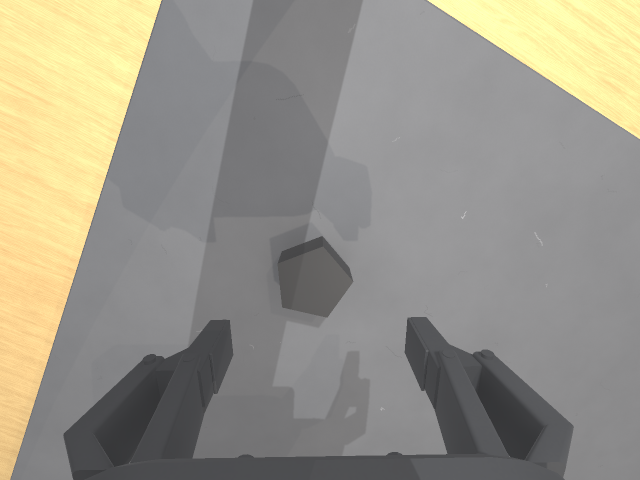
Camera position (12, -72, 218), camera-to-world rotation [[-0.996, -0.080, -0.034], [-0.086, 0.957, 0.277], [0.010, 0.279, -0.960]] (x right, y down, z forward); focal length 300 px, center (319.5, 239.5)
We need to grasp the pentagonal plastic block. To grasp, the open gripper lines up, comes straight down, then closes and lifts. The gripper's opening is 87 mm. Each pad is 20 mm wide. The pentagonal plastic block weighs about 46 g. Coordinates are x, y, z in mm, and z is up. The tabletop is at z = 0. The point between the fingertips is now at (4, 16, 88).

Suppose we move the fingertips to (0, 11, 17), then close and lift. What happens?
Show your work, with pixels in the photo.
Open fingertips: (264, 274) and (384, 273)
Their height above the table: 17 mm
Way in: clear.
The fingers overlap it by 10 mm from their tips.
Width at the pads: 51 mm
Once gripped, the pads press on it head-on.
Weight: about 46 g
Center of mass: (312, 276), 4 mm horizontally from the middle of where it's gripped
The pads can hold that.
Answer: It's held firmly, and lifts cleanly.

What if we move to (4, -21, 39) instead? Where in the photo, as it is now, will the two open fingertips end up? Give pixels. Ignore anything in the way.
(253, 240) and (393, 238)

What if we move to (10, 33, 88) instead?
(219, 365) and (388, 363)

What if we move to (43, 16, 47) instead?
(187, 294) and (326, 292)

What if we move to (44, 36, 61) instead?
(176, 336) and (321, 334)
